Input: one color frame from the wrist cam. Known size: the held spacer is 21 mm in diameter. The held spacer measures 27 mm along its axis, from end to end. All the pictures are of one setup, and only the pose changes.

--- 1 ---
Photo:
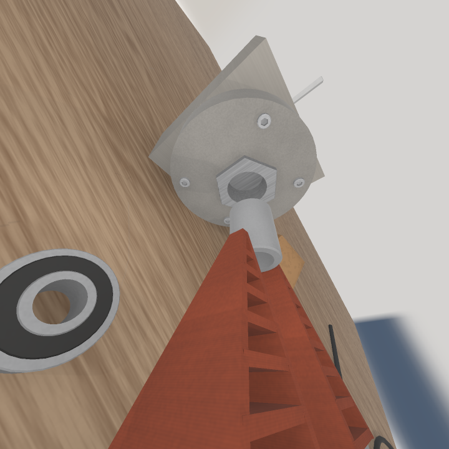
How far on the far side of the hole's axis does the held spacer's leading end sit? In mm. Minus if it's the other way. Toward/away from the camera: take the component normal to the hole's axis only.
0
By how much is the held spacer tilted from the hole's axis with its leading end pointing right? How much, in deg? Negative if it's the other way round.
0
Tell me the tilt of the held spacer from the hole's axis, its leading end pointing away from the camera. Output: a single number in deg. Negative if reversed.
0
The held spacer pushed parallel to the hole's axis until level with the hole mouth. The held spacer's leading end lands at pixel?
[246, 189]
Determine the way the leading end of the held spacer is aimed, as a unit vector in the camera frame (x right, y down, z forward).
[0.01, -0.74, 0.67]

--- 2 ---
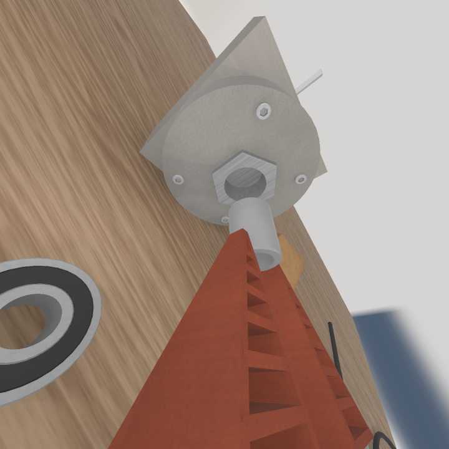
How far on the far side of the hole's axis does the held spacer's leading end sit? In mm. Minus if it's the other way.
+4
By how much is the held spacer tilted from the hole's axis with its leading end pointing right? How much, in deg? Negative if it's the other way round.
0
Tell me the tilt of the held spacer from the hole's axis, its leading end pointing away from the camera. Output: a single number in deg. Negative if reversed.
-1
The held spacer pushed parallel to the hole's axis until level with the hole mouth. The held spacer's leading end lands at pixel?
[246, 191]
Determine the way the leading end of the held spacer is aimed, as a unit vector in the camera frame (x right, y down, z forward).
[-0.01, -0.77, 0.63]

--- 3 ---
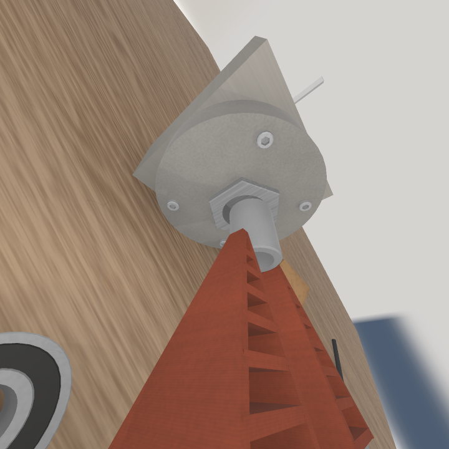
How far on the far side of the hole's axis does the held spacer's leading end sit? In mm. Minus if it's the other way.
+1
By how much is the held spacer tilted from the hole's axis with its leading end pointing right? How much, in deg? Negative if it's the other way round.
0
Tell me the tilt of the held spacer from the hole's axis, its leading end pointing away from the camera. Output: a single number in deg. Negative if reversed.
0
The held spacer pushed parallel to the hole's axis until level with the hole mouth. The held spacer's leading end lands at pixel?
[250, 213]
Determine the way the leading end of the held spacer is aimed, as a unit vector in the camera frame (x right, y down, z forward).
[0.01, -0.74, 0.67]

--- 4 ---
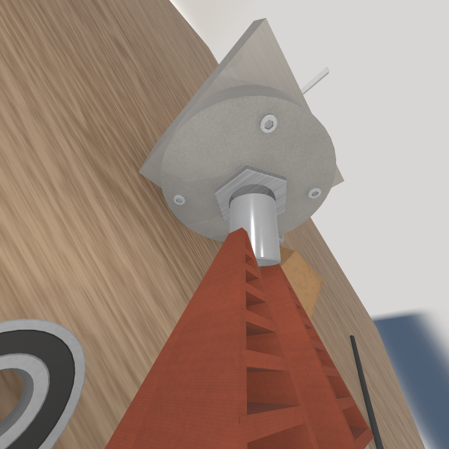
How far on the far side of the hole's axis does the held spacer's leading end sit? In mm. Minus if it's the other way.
-3
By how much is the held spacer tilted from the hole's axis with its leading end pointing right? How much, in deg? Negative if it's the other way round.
+5
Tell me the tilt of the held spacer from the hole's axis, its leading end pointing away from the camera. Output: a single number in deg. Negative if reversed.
-20
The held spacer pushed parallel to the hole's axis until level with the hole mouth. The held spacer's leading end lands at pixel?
[251, 199]
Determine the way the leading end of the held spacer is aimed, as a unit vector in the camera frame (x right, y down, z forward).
[0.02, -0.93, 0.36]

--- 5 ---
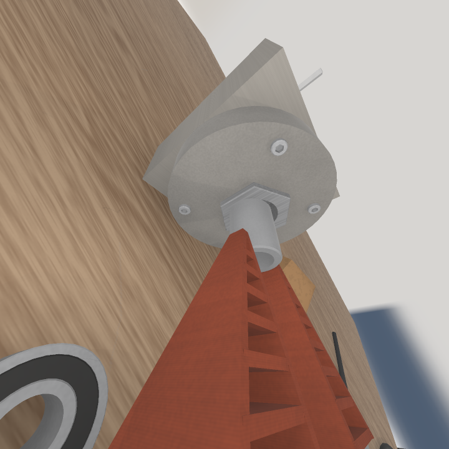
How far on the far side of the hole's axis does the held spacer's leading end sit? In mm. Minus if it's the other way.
-3
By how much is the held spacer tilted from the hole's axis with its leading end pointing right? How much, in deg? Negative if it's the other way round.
+1
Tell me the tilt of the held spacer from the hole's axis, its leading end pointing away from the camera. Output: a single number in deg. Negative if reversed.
+2
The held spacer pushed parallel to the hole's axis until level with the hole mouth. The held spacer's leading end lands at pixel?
[250, 213]
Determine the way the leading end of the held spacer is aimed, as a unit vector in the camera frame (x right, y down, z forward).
[0.01, -0.74, 0.67]

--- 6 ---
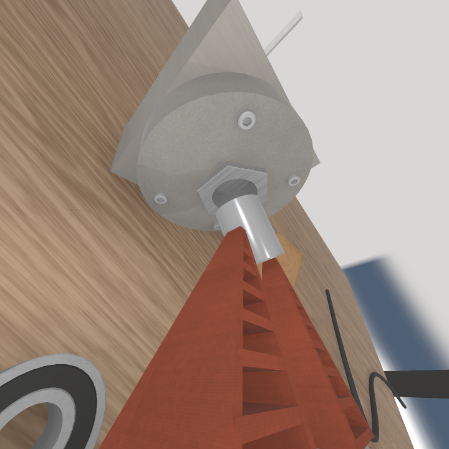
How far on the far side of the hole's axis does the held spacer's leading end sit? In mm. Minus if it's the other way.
-3
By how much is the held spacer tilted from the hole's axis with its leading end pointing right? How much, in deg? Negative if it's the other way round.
-10
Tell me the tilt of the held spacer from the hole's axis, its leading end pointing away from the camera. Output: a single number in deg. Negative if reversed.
-18
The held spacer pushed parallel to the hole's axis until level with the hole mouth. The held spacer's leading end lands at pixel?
[233, 192]
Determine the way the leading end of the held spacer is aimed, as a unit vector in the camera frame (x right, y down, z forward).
[-0.36, -0.89, 0.27]
